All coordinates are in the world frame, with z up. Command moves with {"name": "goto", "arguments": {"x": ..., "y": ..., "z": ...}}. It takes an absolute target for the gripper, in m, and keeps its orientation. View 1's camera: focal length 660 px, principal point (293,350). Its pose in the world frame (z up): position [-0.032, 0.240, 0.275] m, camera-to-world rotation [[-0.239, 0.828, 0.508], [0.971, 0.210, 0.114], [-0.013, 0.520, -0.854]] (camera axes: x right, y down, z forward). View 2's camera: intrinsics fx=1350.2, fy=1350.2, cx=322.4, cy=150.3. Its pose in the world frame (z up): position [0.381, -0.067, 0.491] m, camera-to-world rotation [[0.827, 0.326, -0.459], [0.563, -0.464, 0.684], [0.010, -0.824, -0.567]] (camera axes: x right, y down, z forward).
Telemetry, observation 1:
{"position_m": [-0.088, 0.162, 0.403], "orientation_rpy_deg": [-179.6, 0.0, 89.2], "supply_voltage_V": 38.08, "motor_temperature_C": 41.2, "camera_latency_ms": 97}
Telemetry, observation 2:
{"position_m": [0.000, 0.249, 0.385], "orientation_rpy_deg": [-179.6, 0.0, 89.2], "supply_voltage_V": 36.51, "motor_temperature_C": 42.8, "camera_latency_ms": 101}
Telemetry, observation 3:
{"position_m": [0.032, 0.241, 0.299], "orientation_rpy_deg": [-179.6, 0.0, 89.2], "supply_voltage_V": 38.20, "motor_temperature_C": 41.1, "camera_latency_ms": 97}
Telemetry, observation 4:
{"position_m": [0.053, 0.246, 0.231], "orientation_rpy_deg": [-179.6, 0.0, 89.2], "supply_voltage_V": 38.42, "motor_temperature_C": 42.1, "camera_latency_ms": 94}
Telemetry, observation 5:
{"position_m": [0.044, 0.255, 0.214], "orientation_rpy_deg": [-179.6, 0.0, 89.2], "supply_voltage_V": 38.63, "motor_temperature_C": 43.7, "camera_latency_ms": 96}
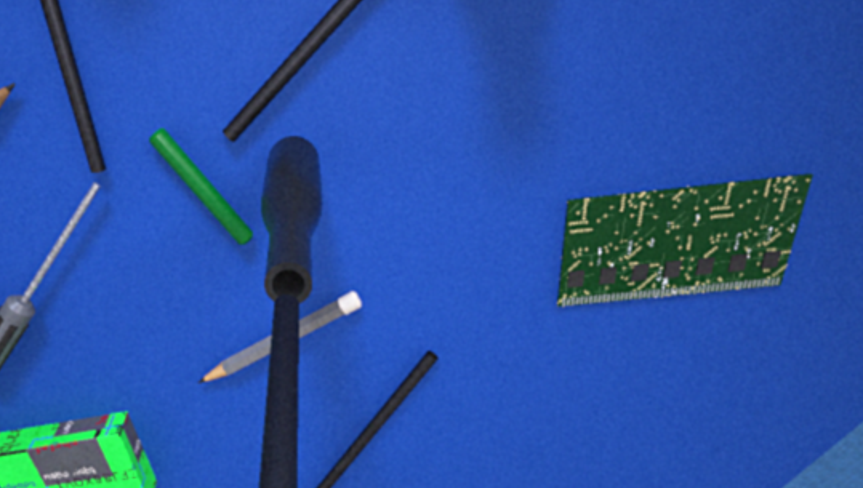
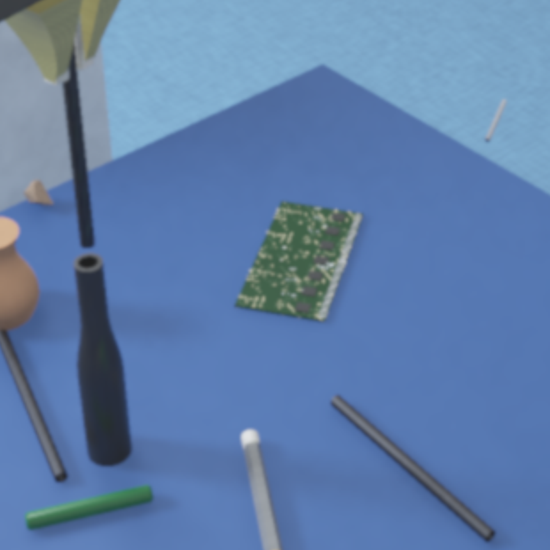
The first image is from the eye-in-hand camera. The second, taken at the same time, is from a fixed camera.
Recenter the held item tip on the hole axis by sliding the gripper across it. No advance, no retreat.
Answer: {"name": "goto", "arguments": {"x": 0.043, "y": 0.255, "z": 0.214}}

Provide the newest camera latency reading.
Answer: 96 ms
